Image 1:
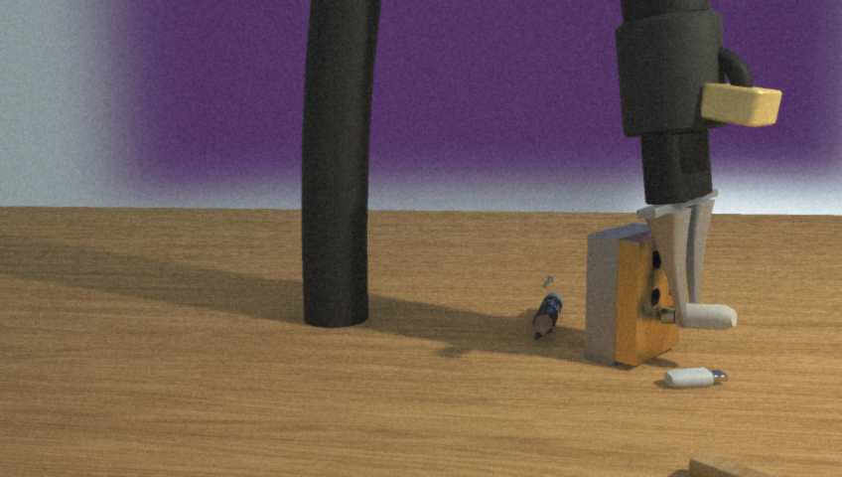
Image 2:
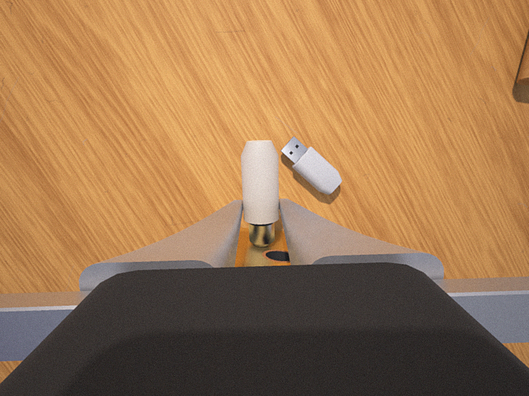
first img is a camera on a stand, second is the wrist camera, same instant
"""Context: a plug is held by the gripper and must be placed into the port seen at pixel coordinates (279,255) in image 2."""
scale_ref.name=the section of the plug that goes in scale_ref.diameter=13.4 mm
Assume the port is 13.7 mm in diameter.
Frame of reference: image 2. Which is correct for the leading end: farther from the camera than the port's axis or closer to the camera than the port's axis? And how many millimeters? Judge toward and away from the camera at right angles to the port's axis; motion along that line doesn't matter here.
Farther, 15 mm
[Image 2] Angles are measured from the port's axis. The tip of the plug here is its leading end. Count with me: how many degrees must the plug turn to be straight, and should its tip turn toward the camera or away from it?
7 degrees, toward the camera.
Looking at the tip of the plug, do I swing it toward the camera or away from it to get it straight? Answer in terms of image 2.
Toward
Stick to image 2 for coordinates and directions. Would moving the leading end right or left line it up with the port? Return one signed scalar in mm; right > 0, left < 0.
9
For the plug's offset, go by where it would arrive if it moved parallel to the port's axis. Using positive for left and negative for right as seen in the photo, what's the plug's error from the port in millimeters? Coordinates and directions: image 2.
+9 mm
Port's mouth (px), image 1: (655, 297)
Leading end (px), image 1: (661, 314)
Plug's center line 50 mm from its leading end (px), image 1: (729, 318)
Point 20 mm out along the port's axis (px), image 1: (680, 301)
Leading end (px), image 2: (262, 242)
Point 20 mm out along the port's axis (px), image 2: (283, 215)
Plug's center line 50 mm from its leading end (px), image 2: (259, 147)
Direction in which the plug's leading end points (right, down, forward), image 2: [0.02, 0.96, 0.27]
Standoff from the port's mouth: 1 mm
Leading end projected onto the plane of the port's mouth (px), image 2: (261, 244)
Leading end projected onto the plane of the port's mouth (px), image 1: (660, 314)
